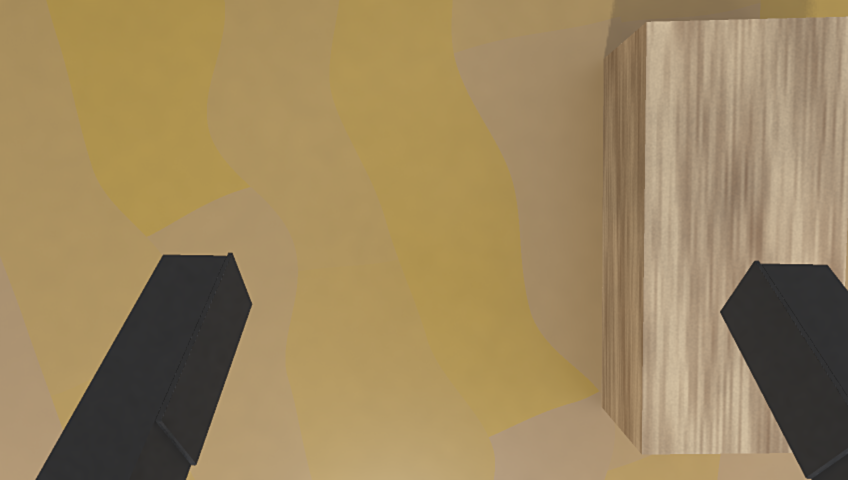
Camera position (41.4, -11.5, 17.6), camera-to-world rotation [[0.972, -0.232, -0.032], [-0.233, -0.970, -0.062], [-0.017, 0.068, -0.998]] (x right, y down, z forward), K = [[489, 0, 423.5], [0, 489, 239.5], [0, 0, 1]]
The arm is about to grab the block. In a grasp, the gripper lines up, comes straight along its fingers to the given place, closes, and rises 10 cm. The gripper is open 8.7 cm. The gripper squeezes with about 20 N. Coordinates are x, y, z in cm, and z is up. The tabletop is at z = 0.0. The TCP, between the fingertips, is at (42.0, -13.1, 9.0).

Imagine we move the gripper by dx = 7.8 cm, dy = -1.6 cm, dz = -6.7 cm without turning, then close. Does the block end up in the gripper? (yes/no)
yes

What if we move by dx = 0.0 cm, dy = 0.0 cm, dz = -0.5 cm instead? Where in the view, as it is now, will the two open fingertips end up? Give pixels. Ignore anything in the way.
(253, 275) and (719, 282)

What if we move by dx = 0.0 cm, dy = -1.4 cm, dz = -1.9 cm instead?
(293, 327) and (693, 334)

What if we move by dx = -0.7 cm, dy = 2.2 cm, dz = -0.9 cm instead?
(199, 173) and (651, 179)

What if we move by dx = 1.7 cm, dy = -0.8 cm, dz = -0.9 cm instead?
(355, 290) and (804, 297)

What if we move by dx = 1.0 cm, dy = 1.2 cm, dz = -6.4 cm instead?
(344, 203) and (630, 207)
